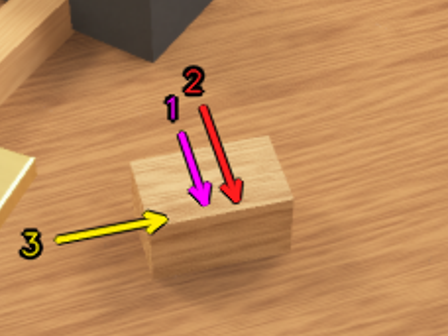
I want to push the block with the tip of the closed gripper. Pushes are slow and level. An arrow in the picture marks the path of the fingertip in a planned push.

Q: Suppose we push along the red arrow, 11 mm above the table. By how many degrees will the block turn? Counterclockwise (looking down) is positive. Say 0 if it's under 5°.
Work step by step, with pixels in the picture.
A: The push goes from (203, 107) to (236, 199).
In the picture, it goes mostly down.
The center of mass is at (210, 207). Projected to the push's height, it's at (210, 215).
The push's line passes right of the center of mass.
Pushing down, right of the center of mass, turns it clockwise.
Answer: -32
